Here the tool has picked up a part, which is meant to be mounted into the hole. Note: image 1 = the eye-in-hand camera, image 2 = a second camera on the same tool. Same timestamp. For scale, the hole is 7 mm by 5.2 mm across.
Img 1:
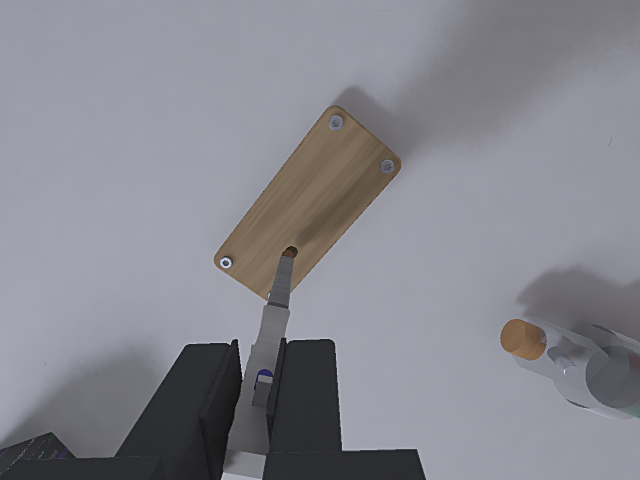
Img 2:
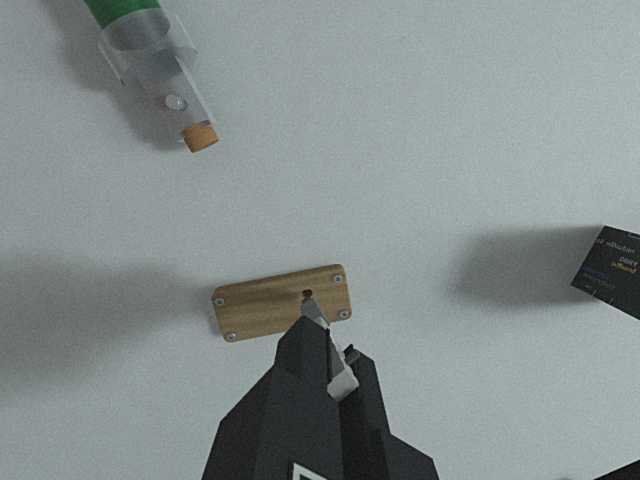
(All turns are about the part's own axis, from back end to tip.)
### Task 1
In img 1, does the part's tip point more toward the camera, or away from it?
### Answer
away

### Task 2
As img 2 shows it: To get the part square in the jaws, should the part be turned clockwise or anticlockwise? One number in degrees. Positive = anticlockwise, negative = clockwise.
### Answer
+17

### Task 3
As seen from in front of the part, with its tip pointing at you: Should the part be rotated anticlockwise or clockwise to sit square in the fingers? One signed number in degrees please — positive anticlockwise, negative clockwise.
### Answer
-17
